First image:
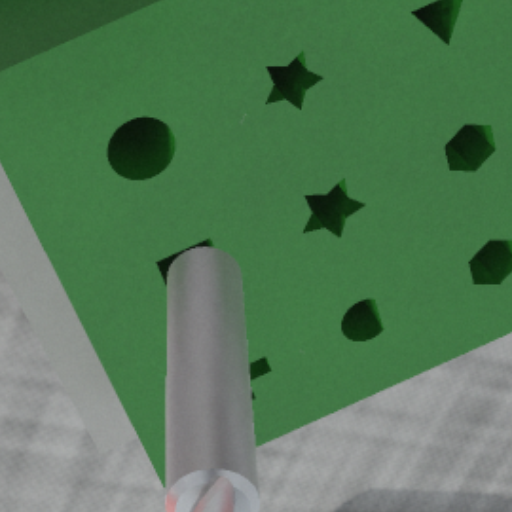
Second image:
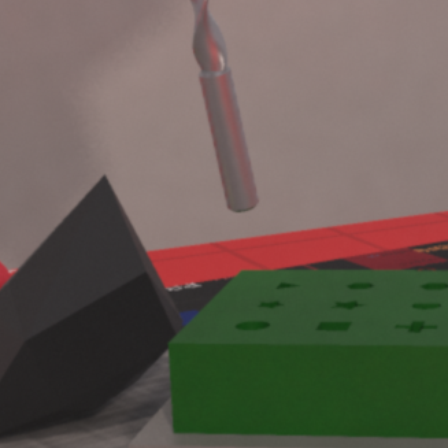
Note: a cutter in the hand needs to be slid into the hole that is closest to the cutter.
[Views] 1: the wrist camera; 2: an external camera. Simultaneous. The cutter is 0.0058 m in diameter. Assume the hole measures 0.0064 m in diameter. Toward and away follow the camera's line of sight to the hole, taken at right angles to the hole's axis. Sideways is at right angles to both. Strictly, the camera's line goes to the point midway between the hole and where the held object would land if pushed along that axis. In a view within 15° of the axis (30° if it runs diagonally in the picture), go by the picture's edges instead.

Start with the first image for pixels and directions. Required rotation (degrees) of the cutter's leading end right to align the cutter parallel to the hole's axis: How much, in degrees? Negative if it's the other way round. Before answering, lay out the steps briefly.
Leading end at (204, 274)
20 mm back along its center line: (210, 441)
If it were straight, that would be at (288, 437)
The difference has a component of 71.0 px left
At about 15.36 px/mm, that's 71.0 / 15.36 = 4.6 mm
Its tail end leans asin(4.6 / 20) = 13° that way, so its leading end points right
=> -13
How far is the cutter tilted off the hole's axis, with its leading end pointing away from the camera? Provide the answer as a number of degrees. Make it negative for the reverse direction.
7
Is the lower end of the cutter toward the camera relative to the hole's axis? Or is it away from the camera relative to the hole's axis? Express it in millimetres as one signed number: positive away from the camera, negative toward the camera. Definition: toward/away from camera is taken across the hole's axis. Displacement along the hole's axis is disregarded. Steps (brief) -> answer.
The first image: leading end at (204, 274), hole at (141, 149)
The second image: leading end at (243, 206), hole at (252, 325)
Let g be the gap along the axis, d the offset away from the first image's camera, and s the offset to the right in the first image
s ≈ -0.2 mm
In the first image it looks 10.8 mm out along the axis: 0.51 g + 0.86 d = 10.8
In the second image it looks 21.4 mm out along the axis: 0.97 g - 0.04 d + 0.26 s = 21.4
Solving: g = 22.1 mm, d = -0.5 mm
=> -0.5
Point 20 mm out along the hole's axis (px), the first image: (201, 264)
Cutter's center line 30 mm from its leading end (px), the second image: (209, 50)
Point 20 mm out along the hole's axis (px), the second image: (247, 217)
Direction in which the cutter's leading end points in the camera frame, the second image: [0.17, 0.91, 0.37]
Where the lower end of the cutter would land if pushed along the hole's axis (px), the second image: (249, 325)
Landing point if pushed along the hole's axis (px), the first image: (137, 145)
